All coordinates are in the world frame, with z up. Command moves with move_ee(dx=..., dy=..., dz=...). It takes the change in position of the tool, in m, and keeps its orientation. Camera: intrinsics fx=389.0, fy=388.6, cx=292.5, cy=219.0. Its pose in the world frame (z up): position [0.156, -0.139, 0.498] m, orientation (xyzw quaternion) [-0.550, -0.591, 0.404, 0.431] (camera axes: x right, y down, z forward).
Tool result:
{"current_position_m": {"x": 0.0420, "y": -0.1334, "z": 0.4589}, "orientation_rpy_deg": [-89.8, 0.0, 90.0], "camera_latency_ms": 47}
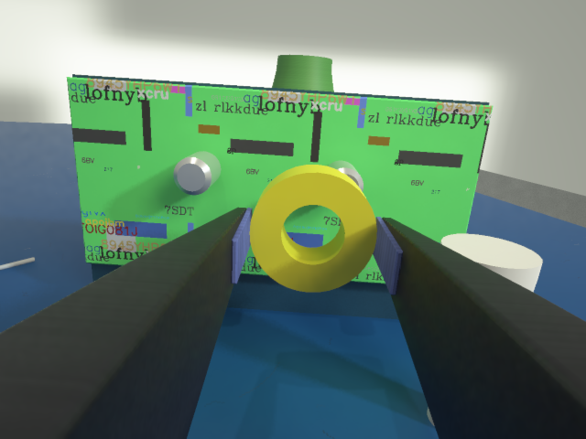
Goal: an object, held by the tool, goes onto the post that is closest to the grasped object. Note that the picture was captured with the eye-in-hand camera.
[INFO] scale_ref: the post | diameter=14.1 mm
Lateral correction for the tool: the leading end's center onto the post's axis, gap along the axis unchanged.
move_ee(dx=0.0000, dy=0.0114, dz=0.0089)
